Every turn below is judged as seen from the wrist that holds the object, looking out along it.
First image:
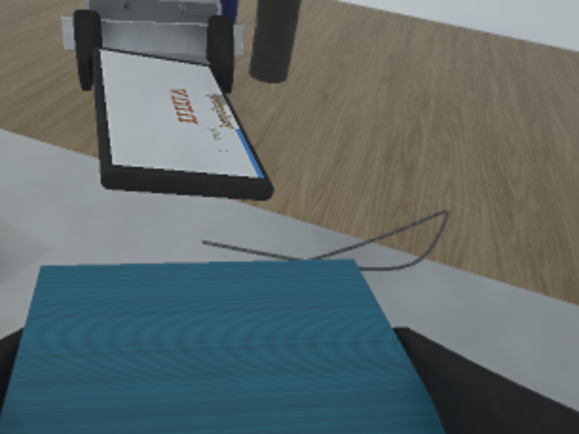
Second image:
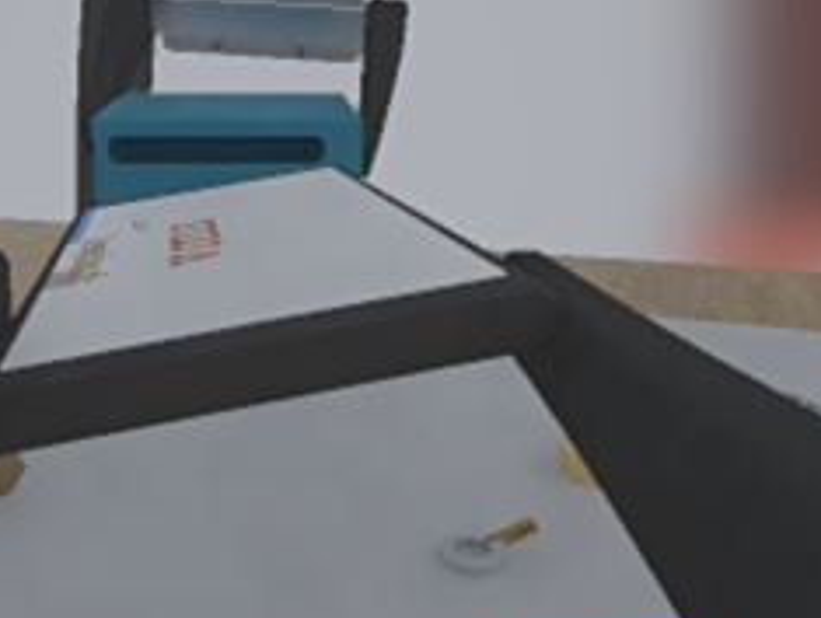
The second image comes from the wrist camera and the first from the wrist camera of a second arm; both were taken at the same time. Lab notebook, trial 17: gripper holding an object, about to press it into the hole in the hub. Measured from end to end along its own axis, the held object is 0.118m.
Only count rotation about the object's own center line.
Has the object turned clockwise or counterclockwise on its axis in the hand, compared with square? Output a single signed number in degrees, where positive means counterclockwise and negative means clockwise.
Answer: 9
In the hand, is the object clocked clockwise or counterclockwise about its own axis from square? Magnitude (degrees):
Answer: counterclockwise, 9 degrees
